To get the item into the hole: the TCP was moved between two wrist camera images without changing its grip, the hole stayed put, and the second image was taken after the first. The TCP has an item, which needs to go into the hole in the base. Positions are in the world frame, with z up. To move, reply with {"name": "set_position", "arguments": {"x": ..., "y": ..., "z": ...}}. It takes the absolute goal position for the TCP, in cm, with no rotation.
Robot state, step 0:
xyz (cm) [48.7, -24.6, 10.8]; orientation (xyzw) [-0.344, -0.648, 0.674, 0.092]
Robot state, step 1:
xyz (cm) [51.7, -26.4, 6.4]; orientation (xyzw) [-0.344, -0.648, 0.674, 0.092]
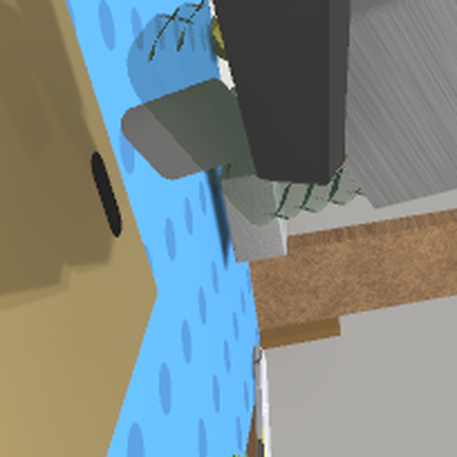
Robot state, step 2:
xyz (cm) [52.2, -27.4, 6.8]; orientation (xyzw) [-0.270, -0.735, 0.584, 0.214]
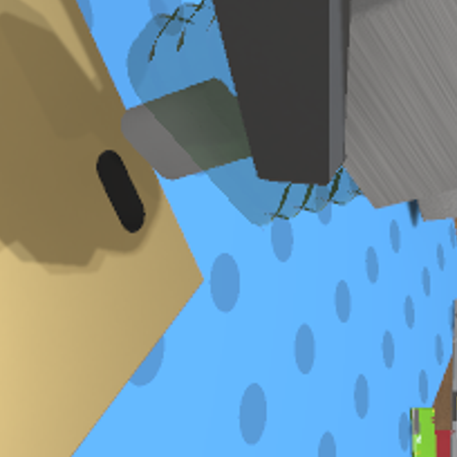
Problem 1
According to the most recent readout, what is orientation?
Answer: [-0.270, -0.735, 0.584, 0.214]
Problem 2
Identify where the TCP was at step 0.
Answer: [48.7, -24.6, 10.8]
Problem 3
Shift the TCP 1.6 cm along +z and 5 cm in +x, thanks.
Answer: {"name": "set_position", "arguments": {"x": 57.2, "y": -27.4, "z": 8.4}}
